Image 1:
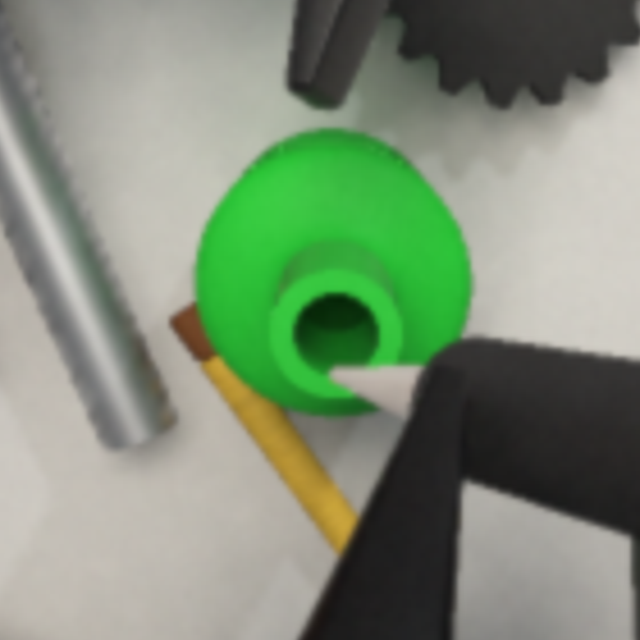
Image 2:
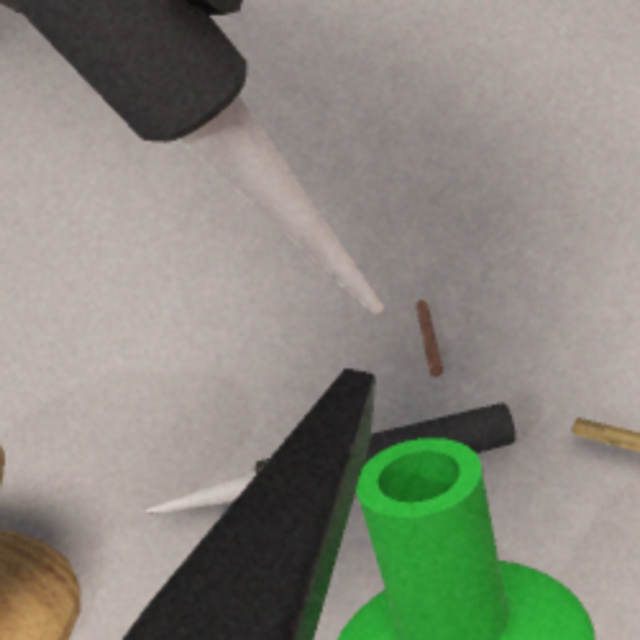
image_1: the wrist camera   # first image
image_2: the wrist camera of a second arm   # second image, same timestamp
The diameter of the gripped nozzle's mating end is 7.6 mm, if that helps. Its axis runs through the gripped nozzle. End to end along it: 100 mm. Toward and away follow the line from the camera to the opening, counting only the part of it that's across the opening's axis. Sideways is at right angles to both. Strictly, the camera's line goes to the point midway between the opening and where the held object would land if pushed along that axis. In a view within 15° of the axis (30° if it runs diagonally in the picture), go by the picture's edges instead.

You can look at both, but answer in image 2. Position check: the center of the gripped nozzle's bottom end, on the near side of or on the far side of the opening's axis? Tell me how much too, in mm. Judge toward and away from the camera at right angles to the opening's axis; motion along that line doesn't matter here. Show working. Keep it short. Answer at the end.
Tip at [378, 309], opening at [419, 476]
Gap along the axis ≈ 26.9 mm
Pushed straight in, it lands at [419, 481]
Its miss has a component of 5.3 px to the near side
Scale that way ≈ 4.49 px/mm
Offset = 5.3 / 4.49 = 1.2 mm
=> 1.2 mm to the near side
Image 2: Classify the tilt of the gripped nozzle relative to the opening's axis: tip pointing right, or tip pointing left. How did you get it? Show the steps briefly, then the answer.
Tip at [378, 309]
30 mm back along its center line: [191, 96]
If it were straight, that would be at [316, 49]
The difference has a component of 133.8 px left
At about 10.67 px/mm, that's 133.8 / 10.67 = 12.5 mm
Its back end leans asin(12.5 / 30) = 25° that way, so its tip points right
=> right
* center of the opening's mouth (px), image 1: [336, 335]
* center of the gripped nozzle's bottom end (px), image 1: [336, 374]
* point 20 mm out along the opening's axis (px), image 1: [337, 370]
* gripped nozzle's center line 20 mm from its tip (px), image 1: [422, 395]
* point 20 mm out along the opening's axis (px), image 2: [390, 353]
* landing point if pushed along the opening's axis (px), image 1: [335, 325]
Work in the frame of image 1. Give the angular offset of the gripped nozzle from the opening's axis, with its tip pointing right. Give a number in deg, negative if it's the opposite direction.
-24
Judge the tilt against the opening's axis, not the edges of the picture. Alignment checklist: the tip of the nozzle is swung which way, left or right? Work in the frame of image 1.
left
